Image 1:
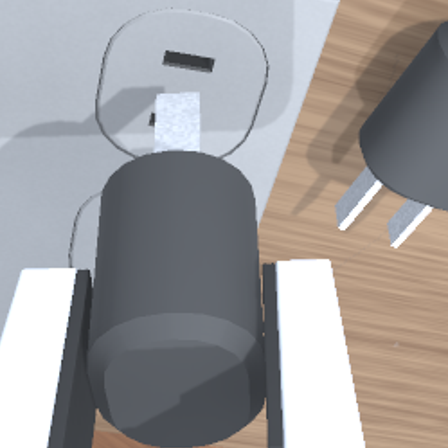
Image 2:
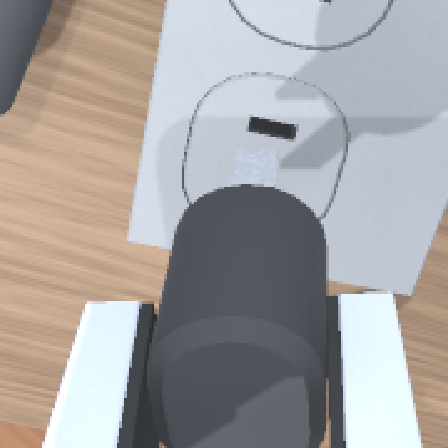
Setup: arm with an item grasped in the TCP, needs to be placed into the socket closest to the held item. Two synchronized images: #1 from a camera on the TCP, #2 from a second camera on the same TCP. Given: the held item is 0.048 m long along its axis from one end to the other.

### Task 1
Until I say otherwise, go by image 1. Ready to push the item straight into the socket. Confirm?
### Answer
Not yet. Twist the item 15 degrees clockwise, as seen from its rear end. Then slide it straight in.
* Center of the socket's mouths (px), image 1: [180, 93]
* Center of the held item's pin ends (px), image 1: [181, 127]
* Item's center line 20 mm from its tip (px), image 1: [180, 224]
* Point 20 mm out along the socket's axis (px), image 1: [179, 182]
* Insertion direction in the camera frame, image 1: [-0.07, -0.71, 0.70]
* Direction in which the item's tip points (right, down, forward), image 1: [-0.07, -0.71, 0.70]
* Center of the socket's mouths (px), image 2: [264, 161]
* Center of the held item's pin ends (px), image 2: [260, 187]
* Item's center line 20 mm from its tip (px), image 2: [252, 267]
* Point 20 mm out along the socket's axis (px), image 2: [256, 234]
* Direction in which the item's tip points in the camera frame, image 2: [-0.02, -0.59, 0.81]
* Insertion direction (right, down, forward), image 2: [-0.02, -0.59, 0.81]
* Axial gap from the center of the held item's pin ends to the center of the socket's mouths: 7.9 mm
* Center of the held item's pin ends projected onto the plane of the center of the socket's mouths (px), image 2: [263, 160]
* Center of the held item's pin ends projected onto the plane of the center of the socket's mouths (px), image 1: [181, 94]
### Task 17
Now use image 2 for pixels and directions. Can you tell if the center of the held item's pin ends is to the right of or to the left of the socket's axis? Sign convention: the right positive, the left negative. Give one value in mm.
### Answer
-0.2
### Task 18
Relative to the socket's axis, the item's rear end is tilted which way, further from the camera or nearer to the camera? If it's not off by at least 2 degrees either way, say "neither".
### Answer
neither
